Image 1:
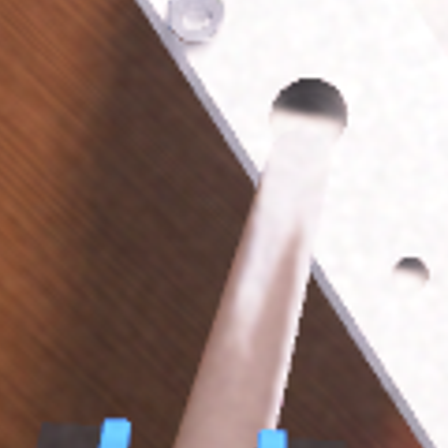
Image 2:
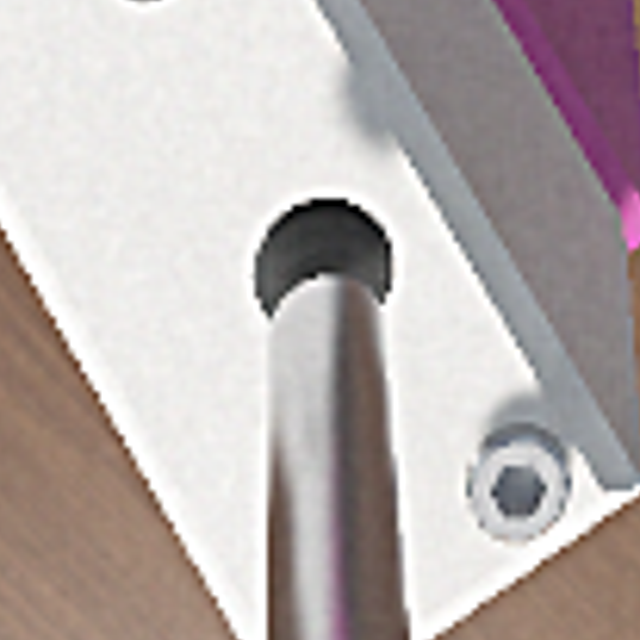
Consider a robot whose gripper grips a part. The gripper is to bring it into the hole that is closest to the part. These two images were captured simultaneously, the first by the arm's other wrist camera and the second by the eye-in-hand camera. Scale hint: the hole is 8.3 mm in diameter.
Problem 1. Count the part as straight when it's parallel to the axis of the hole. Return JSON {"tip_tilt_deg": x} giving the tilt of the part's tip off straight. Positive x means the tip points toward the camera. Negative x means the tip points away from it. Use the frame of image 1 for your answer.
{"tip_tilt_deg": -10}
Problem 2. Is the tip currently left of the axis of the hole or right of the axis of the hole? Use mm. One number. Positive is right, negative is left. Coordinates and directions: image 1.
-0.9
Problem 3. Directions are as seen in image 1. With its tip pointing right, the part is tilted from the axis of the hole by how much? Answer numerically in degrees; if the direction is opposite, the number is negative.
7
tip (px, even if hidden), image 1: (299, 160)
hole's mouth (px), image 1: (308, 116)
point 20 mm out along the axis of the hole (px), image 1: (309, 253)
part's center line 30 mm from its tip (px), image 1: (251, 342)
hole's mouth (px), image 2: (323, 270)
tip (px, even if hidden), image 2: (326, 326)
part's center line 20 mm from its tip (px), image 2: (336, 569)
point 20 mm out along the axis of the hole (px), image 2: (284, 420)
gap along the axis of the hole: 7.5 mm
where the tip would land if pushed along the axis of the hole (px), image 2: (339, 274)
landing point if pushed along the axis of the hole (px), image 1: (299, 113)
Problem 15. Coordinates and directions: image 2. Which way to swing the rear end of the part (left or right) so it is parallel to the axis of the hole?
left
